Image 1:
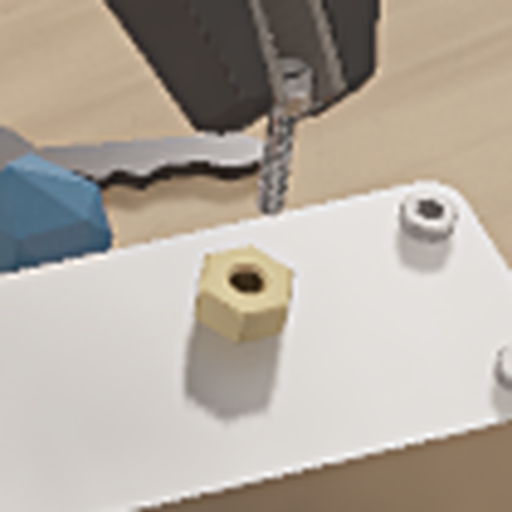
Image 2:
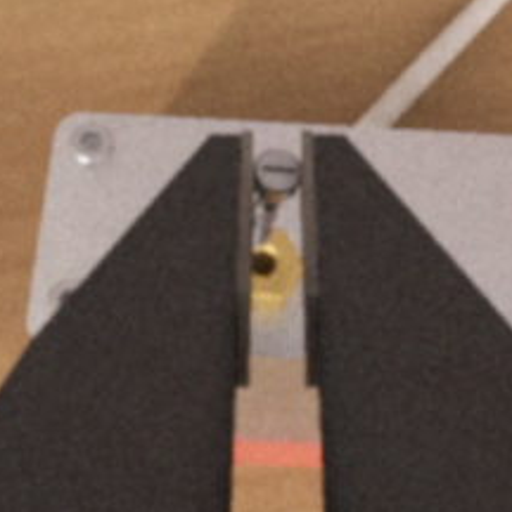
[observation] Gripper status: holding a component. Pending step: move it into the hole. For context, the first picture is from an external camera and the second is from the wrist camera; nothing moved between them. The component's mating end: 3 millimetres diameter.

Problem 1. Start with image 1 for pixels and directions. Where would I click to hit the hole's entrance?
[247, 278]

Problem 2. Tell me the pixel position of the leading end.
[270, 207]

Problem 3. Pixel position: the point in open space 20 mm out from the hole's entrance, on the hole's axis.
[280, 143]

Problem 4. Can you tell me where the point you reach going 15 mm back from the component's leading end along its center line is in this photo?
[284, 105]

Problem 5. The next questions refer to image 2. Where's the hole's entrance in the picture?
[263, 261]

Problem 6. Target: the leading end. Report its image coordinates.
[257, 236]

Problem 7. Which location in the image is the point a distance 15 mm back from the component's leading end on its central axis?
[273, 185]

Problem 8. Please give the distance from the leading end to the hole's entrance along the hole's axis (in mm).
9.6 mm

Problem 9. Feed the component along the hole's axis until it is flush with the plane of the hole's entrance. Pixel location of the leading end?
[254, 266]

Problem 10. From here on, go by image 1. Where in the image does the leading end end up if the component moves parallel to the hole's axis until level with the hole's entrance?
[254, 271]

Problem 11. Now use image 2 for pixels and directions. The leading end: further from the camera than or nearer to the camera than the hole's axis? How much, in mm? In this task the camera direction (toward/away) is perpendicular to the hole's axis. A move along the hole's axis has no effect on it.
nearer, 0.8 mm

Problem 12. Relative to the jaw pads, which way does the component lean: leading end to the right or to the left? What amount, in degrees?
left, 8 degrees

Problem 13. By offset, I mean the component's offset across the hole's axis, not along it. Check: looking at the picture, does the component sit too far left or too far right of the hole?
Too far left

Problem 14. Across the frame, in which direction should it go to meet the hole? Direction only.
right

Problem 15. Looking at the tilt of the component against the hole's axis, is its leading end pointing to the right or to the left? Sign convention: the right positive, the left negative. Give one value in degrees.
-5

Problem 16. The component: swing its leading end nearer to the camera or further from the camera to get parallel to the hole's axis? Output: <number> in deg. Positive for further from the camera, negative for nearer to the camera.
0
